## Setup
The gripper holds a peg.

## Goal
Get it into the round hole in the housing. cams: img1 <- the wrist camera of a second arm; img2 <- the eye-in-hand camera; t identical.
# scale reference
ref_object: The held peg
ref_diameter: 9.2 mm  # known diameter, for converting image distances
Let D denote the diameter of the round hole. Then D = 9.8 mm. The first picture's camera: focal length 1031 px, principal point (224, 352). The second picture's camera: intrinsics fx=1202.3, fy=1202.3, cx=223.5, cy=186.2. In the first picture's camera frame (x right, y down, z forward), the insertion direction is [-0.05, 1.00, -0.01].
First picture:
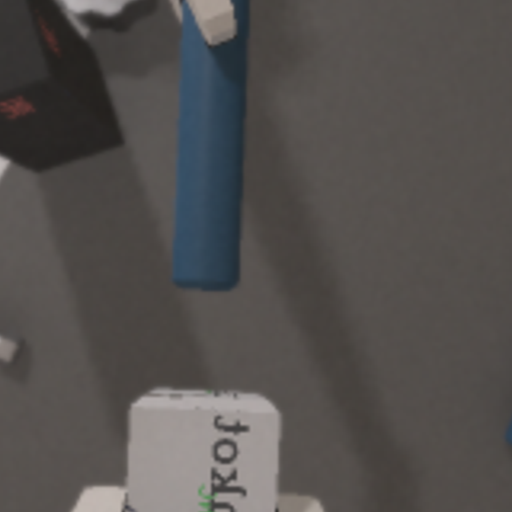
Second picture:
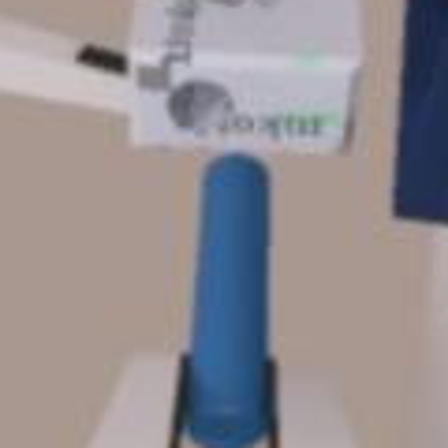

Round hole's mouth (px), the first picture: (202, 395)
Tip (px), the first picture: (205, 288)
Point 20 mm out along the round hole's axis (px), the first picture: (210, 242)
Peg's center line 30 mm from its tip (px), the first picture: (214, 68)
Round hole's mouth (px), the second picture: (200, 106)
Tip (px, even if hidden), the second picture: (236, 174)
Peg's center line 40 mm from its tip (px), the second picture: (225, 421)
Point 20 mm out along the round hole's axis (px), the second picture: (192, 204)
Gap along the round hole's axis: 14 mm
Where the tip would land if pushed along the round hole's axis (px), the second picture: (240, 106)
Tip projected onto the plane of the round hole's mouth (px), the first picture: (200, 393)
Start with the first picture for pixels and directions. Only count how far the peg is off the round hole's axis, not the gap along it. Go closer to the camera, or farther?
Closer.
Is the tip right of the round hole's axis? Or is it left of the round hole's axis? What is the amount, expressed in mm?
0 mm
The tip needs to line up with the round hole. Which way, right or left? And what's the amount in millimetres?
0 mm
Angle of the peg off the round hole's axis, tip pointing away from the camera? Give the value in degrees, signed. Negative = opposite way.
0
